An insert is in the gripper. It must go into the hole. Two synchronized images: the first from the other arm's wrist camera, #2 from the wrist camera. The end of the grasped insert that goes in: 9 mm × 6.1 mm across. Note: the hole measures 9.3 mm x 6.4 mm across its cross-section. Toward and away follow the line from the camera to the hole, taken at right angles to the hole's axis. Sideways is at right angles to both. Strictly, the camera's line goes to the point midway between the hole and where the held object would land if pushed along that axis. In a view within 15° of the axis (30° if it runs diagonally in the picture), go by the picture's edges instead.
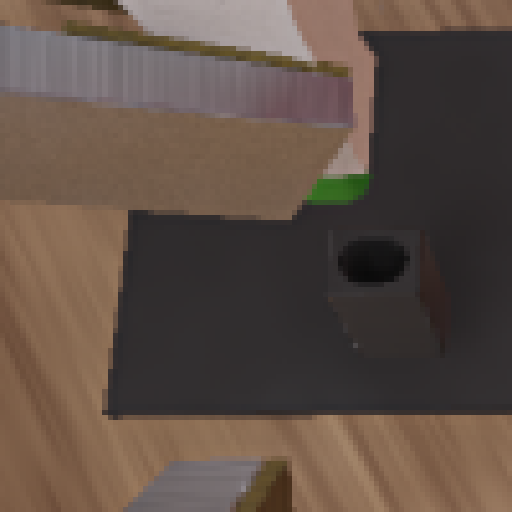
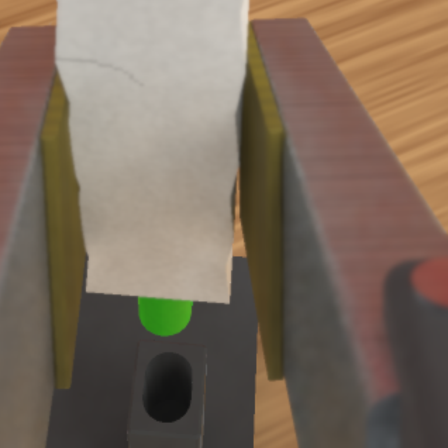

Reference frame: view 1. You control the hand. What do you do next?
It's lined up and straight, so guide it straight in.

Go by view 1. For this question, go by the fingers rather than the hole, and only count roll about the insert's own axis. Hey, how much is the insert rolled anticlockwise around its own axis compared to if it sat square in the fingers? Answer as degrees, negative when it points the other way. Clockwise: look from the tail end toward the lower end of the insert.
-7.0
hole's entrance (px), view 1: [373, 260]
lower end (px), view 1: [333, 180]
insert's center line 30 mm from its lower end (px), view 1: [268, 50]
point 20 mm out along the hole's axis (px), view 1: [340, 193]
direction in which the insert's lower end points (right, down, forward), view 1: [0.04, 0.38, 0.93]
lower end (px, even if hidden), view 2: [166, 300]
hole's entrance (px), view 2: [167, 386]
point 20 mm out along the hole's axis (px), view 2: [166, 315]
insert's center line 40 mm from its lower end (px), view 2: [161, 86]
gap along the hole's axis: 23.7 mm
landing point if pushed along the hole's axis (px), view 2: [168, 386]
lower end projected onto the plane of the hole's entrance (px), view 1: [373, 260]
